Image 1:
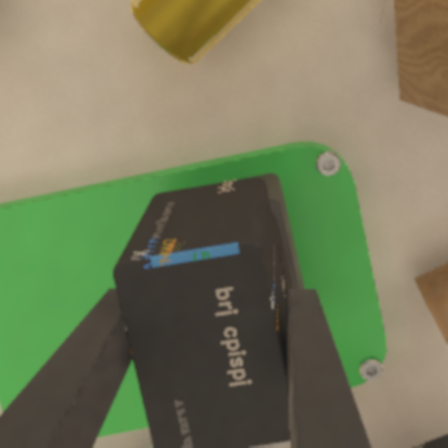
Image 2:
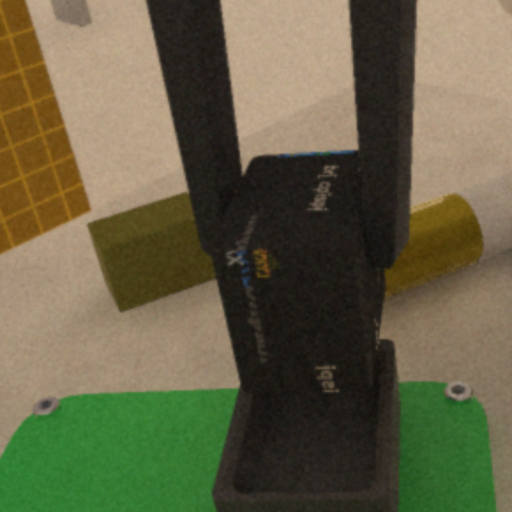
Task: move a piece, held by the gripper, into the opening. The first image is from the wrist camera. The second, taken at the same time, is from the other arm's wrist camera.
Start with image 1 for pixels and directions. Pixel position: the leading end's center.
(223, 264)

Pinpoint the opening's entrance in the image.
(232, 295)

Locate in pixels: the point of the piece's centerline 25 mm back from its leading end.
(210, 337)

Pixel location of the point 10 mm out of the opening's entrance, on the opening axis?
(229, 321)

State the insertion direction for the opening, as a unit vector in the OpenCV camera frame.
[-0.01, -0.19, 0.98]

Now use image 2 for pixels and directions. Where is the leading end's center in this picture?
(318, 332)

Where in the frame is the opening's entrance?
(311, 411)

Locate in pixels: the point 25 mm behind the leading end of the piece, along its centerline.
(300, 218)

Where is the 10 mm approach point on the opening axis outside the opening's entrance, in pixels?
(303, 370)

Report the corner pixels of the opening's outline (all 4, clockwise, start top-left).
(261, 352), (381, 347), (373, 485), (228, 489)

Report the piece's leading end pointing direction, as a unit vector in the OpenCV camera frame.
[0.12, 0.84, 0.52]

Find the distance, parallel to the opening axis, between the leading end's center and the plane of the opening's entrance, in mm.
9.0 mm

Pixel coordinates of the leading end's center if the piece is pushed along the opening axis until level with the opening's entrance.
(324, 368)

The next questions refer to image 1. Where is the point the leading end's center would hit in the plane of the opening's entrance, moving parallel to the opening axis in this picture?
(226, 244)

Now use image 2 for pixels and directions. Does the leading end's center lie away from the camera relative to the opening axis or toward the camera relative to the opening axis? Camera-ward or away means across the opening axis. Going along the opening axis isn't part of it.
Away

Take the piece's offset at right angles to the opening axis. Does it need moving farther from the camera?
No.

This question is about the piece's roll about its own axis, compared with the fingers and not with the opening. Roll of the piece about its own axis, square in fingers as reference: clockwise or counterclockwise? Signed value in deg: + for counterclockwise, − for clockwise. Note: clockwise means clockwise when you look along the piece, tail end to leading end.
10

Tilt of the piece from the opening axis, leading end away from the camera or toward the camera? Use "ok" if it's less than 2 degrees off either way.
ok

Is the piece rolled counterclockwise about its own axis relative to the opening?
No

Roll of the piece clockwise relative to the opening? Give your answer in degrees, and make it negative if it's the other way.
2

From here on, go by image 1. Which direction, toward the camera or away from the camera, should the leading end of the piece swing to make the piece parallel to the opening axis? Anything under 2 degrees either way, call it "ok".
ok
